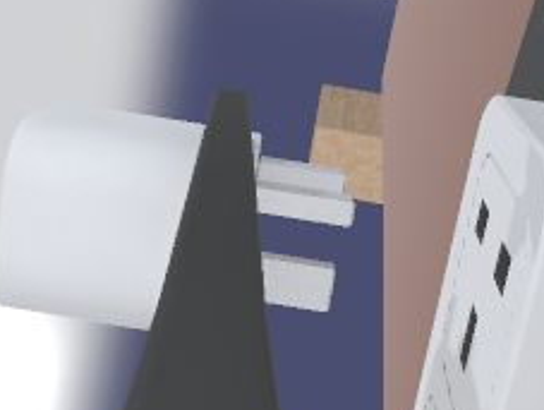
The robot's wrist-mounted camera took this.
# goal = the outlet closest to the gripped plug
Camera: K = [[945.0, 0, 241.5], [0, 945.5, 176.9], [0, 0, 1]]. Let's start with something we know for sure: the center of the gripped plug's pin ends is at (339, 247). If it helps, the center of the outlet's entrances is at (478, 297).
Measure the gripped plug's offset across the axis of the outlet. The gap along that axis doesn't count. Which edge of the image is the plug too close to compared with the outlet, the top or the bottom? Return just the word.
top
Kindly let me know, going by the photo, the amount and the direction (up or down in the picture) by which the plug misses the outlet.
Up, 4.1 mm
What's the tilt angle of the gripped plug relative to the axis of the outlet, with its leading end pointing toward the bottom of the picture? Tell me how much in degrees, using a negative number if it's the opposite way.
-1
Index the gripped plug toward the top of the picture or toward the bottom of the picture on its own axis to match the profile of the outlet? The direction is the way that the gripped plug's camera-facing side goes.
Down
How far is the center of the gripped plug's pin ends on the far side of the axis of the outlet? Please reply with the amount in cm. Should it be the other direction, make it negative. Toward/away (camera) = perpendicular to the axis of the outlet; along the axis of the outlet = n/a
1.08
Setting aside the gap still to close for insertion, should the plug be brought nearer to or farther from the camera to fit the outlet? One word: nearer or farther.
nearer
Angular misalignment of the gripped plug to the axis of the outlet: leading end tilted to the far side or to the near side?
Far side
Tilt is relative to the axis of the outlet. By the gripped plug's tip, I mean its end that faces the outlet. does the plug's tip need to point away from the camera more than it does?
no
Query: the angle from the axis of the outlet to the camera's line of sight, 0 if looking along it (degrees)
78
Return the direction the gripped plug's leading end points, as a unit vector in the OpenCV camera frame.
[0.99, 0.16, -0.02]
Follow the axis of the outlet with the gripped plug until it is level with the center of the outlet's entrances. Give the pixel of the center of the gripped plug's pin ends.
(469, 271)
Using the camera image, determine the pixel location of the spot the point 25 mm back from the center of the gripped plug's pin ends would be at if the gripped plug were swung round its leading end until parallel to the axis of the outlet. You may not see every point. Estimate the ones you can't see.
(200, 223)
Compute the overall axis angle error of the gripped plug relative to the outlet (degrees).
3
